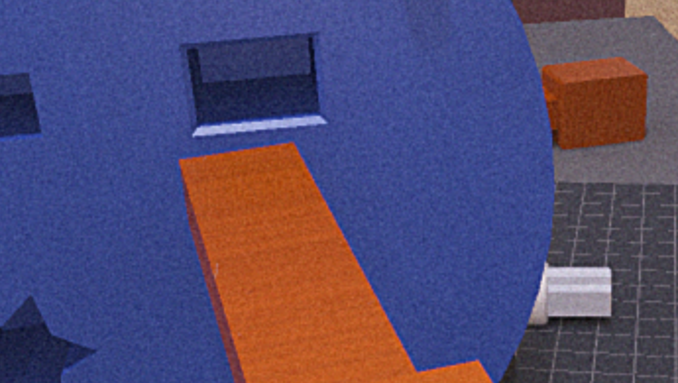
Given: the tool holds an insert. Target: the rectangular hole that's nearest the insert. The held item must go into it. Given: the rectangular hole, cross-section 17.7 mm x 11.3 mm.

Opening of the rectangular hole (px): [254, 84]
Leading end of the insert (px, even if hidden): [240, 182]
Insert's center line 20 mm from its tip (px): [265, 244]
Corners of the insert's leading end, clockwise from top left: [181, 160], [290, 144], [295, 202], [190, 219]
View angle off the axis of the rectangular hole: 15 degrees
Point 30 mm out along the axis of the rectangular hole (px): [257, 154]
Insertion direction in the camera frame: [-0.11, -0.47, 0.88]
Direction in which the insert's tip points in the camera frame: [-0.27, -0.52, 0.81]
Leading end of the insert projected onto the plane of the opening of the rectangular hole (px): [240, 174]
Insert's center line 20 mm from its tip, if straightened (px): [240, 236]

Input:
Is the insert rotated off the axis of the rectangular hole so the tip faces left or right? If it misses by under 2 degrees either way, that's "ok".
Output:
Left

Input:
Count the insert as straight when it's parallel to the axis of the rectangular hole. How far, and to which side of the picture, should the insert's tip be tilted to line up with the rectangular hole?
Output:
9° to the right

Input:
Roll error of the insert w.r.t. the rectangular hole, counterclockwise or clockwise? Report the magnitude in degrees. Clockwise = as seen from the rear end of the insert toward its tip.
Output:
0 degrees

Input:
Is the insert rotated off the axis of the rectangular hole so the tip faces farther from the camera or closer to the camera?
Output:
Closer

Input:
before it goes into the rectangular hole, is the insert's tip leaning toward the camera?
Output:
yes

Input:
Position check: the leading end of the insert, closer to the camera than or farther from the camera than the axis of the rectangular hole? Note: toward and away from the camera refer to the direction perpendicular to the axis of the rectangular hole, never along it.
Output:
Farther
